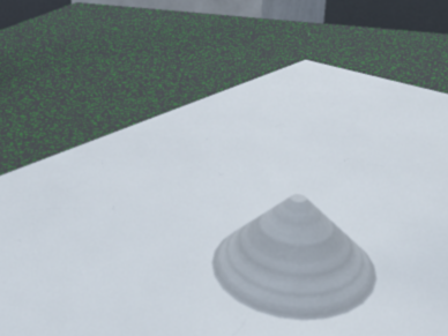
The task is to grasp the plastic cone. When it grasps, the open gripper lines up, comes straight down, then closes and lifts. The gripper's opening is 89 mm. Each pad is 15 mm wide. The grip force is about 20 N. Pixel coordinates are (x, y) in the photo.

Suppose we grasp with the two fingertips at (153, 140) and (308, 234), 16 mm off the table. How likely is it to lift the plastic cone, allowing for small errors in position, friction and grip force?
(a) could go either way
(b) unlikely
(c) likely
b
